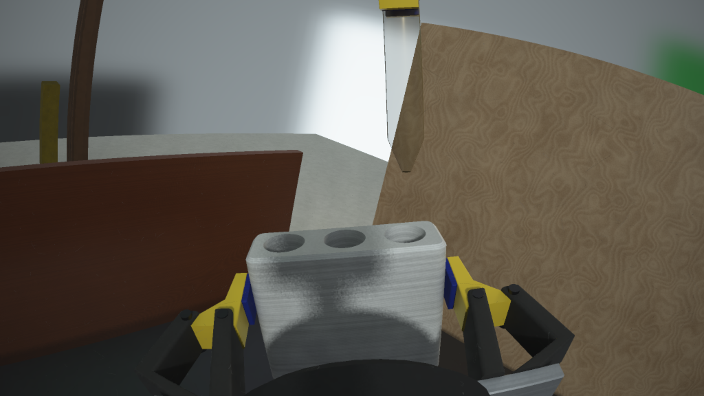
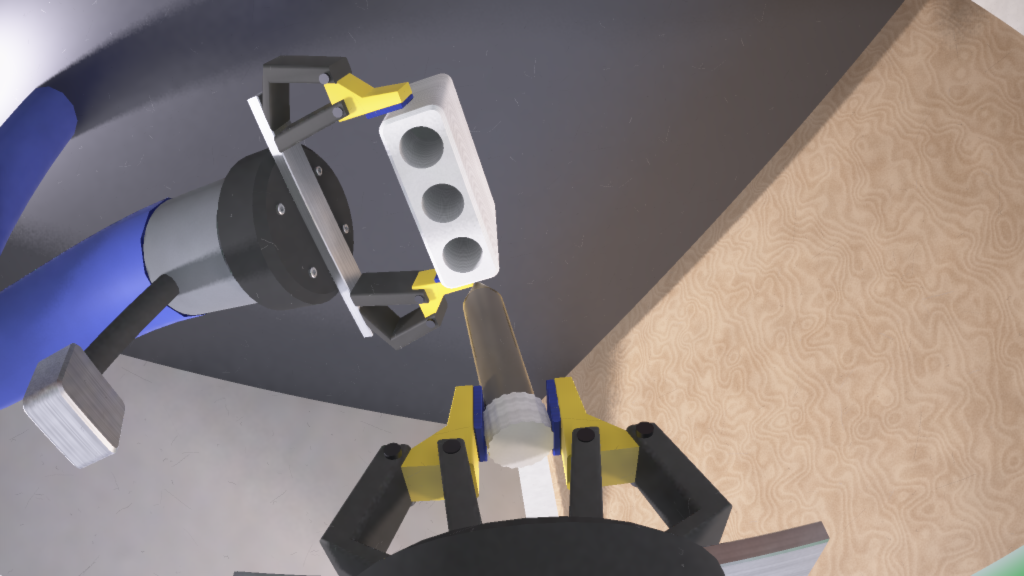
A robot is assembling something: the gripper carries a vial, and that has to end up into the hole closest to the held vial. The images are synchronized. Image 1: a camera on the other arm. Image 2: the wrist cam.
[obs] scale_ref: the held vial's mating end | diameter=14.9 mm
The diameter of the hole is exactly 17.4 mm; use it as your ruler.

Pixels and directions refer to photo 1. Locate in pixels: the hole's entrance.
(404, 233)

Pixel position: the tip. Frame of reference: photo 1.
(406, 171)

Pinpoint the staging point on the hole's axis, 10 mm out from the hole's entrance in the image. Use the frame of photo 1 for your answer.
(404, 210)

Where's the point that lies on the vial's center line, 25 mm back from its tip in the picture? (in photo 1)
(405, 109)

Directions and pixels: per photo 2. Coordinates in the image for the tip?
(478, 286)

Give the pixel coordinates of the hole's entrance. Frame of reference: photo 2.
(462, 255)

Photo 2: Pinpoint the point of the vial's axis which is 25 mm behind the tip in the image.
(488, 323)

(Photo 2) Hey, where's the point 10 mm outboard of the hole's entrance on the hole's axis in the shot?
(462, 267)

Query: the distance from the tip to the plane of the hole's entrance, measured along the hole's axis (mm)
24.5

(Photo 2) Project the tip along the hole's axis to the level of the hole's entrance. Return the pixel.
(477, 255)

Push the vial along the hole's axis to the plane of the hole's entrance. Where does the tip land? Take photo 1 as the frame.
(407, 227)

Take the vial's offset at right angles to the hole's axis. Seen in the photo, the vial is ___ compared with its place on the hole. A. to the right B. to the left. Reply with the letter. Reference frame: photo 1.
A

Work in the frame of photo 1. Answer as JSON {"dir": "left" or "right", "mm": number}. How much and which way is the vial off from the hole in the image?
{"dir": "right", "mm": 1.0}

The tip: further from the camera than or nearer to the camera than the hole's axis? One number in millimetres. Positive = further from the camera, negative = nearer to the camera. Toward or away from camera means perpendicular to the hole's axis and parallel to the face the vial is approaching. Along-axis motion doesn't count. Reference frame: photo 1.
6.3

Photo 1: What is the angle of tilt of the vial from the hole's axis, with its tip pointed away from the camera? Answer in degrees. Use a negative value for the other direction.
-8

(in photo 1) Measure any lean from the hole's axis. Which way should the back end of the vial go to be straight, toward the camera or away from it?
Toward the camera, by 8°.

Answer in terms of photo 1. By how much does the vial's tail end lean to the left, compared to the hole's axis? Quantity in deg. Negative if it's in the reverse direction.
-1

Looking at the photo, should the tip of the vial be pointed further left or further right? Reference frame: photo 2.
It should be pointed further right.
